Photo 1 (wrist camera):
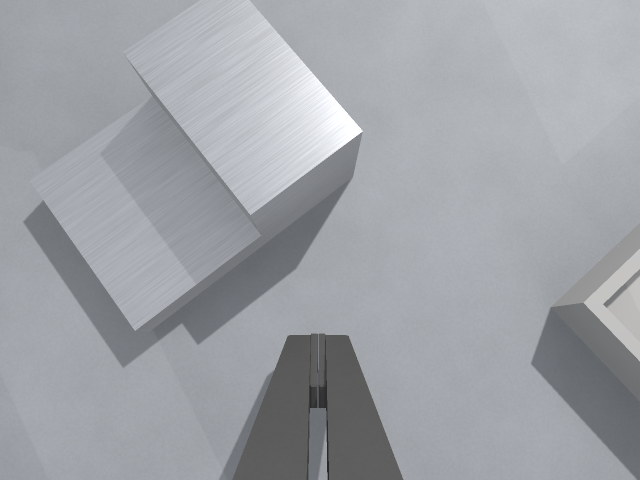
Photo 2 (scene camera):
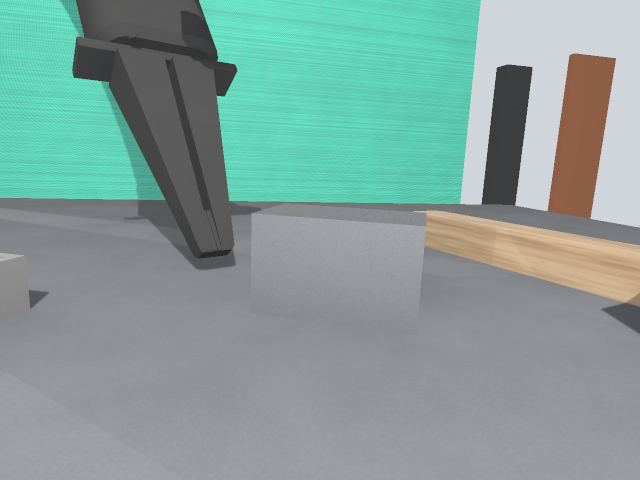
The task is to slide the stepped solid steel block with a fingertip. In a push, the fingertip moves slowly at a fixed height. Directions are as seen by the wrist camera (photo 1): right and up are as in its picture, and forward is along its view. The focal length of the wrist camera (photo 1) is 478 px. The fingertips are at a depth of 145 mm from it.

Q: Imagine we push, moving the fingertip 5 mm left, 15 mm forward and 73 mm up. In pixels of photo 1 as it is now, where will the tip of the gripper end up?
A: (302, 116)

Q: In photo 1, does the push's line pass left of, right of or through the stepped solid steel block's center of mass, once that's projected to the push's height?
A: Right of it

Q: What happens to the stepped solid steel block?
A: It slides, and turns counterclockwise by about 35° (seen from above).

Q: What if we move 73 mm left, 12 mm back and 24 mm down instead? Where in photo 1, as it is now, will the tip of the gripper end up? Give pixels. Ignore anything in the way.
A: (56, 440)

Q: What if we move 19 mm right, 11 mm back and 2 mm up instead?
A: (384, 345)
